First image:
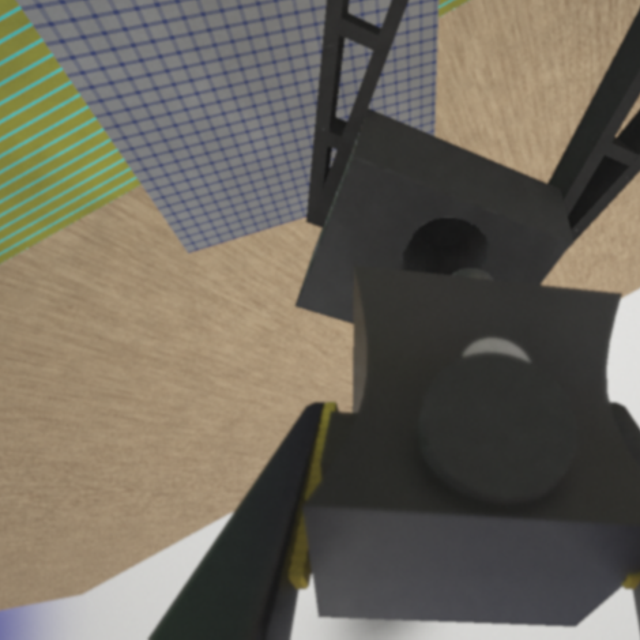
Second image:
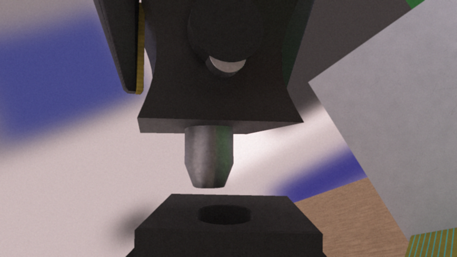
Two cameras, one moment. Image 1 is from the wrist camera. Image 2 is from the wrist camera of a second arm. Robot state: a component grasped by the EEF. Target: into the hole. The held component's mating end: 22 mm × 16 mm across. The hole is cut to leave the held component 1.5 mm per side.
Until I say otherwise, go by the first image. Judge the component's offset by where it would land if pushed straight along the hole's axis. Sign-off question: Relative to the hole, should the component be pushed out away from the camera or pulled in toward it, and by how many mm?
In toward the camera, 1 mm
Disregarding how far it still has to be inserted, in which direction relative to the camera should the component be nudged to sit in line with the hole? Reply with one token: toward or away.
toward
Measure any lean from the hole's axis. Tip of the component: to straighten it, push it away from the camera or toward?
Away
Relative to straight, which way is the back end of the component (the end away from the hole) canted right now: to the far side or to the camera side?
Far side
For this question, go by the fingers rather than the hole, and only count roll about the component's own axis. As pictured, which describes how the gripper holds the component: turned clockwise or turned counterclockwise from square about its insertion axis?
It's held turned clockwise from square.
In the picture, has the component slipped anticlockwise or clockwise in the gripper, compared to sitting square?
clockwise
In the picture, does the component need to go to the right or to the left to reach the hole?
It needs to go to the left.
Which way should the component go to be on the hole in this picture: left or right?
left
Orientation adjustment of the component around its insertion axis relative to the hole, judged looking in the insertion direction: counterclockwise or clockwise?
clockwise
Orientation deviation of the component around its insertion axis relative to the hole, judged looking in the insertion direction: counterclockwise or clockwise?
counterclockwise
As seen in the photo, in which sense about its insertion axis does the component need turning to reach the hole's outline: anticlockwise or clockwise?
clockwise
